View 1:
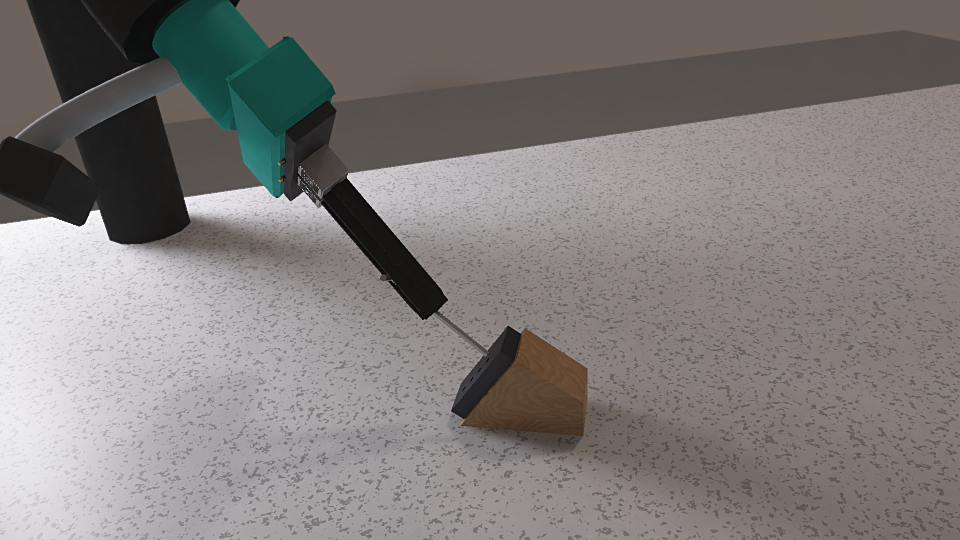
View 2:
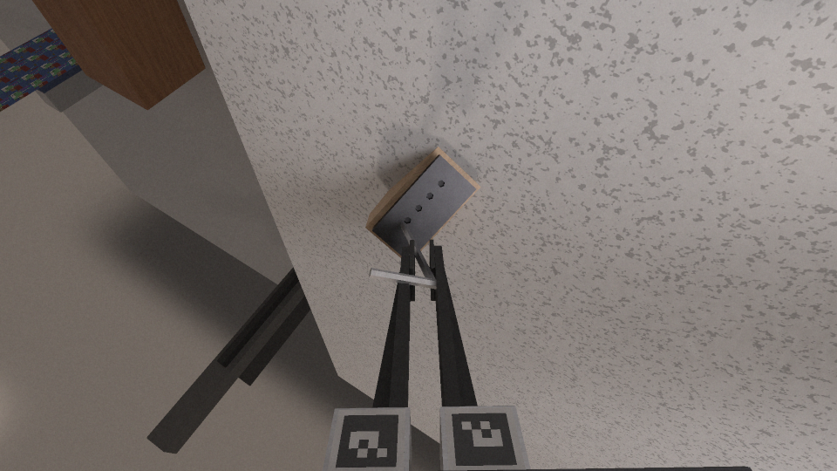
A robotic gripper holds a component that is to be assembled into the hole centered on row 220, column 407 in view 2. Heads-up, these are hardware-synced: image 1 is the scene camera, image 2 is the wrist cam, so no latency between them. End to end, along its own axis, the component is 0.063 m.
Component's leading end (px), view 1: (487, 354)
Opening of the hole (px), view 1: (487, 360)
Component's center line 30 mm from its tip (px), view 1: (440, 316)
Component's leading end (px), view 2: (403, 225)
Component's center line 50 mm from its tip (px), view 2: (425, 270)
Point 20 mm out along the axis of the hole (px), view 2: (409, 229)
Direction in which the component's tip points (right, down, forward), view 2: [-0.19, -0.34, 0.92]
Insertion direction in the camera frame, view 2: [-0.06, -0.22, 0.97]
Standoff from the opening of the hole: 1.5 mm
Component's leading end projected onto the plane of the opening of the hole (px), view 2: (403, 224)
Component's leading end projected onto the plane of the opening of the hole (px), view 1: (490, 356)
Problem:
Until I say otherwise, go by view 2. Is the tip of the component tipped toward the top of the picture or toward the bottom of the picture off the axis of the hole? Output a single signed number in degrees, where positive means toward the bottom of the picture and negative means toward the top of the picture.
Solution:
-7
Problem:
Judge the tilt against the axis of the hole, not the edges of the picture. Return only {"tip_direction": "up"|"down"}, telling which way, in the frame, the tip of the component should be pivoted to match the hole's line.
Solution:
{"tip_direction": "down"}
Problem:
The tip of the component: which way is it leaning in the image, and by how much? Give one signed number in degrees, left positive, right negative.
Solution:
8°
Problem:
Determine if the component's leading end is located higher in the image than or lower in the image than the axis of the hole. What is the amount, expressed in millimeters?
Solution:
Lower, 2.1 mm
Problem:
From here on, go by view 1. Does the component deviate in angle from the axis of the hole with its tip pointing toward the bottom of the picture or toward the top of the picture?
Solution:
Down
